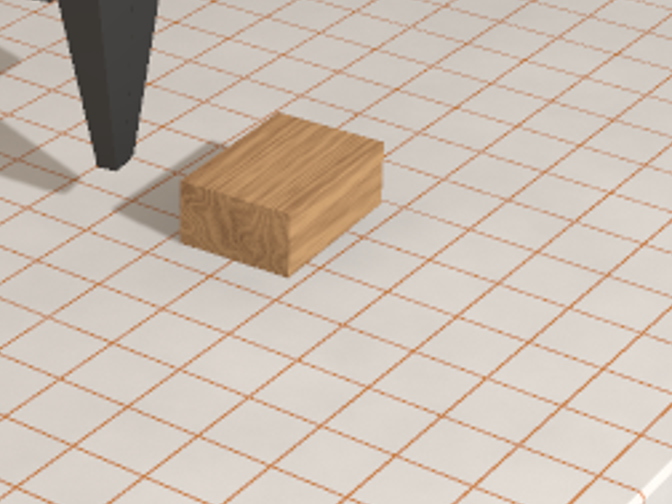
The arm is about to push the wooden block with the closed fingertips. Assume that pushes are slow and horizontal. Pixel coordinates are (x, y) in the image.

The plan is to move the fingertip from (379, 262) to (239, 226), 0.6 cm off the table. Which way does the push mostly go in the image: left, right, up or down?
left

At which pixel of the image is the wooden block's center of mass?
(283, 192)

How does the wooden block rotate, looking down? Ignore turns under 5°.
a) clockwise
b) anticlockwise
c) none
a
